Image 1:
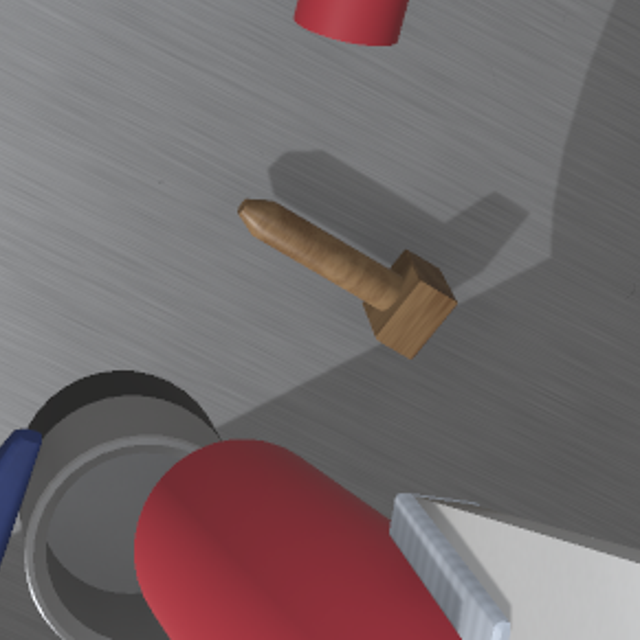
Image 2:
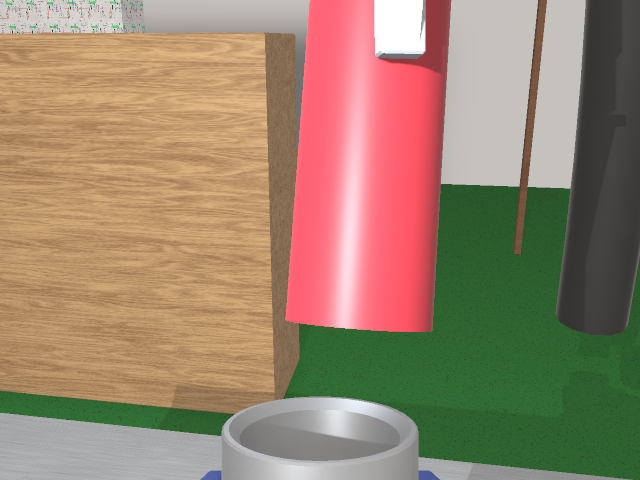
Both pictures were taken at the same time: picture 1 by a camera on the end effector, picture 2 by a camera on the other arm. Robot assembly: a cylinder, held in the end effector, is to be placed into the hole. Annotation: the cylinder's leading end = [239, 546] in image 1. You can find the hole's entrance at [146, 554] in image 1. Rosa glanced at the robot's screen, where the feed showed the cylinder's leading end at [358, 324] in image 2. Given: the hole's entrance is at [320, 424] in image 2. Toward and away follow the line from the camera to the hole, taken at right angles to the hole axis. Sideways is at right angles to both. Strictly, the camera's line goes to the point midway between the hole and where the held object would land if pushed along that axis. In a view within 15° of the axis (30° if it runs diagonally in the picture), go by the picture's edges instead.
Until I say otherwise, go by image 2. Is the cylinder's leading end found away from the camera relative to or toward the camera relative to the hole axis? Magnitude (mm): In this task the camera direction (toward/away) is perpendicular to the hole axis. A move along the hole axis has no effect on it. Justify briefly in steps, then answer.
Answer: Image 2: tip at [358, 324], hole at [320, 424]
Image 1: tip at [239, 546], hole at [146, 554]
Let g be the gap along the axis, d the offset away from image 2's camera, and s the offset to the right in image 2
s ≈ 7.6 mm
In image 2 it looks 19.9 mm out along the axis: 0.94 g + 0.33 d - 0.01 s = 19.9
In image 1 it looks 2.8 mm out along the axis: 0.4 g - 0.74 d + 0.55 s = 2.8
Solving: g = 17.3 mm, d = 11.2 mm
So: away, 11.2 mm
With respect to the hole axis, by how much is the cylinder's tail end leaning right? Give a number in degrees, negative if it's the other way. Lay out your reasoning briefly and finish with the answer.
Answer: Tip at [358, 324]
50 mm back along its center line: [373, 89]
If it were straight, that would be at [359, 81]
The difference has a component of 16.2 px right
At about 4.8 px/mm, that's 16.2 / 4.8 = 3.4 mm
Its tail end leans asin(3.4 / 50) = 4° that way, so its tip points left
So: 4
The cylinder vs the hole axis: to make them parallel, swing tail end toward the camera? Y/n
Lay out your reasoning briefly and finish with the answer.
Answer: If it were straight, the cylinder would be seen about 80° from end-on
It's seen about 87° from end-on
Its tail end leans 87 - 80 = 7° away from the camera, so its tip points toward the camera
So: yes
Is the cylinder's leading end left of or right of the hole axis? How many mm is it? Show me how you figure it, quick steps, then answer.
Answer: Tip at [358, 324], hole at [320, 424]
Gap along the axis ≈ 17.2 mm
Pushed straight in, it lands at [358, 406]
Its miss has a component of 38.1 px right
Scale that way ≈ 5.01 px/mm
Offset = 38.1 / 5.01 = 7.6 mm
So: right, 7.6 mm
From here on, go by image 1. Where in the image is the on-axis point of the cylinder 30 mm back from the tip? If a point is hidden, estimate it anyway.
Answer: [314, 623]
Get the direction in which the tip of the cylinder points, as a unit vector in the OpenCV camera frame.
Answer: [-0.14, 0.00, 0.99]
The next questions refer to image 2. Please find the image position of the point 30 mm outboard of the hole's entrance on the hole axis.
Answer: [320, 268]
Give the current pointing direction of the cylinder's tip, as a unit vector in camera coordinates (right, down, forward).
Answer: [-0.07, 0.99, -0.07]
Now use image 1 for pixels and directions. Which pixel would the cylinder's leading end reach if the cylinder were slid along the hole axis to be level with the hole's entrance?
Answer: [217, 501]
